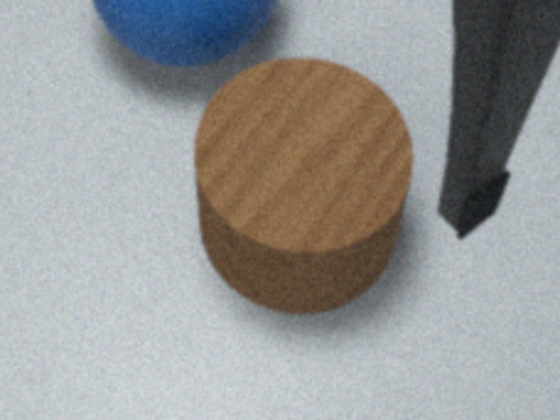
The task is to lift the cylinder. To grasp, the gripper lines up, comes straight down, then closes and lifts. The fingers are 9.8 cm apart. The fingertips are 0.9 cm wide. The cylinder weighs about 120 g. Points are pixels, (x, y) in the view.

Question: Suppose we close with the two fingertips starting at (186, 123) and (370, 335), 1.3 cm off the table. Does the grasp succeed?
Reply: Yes
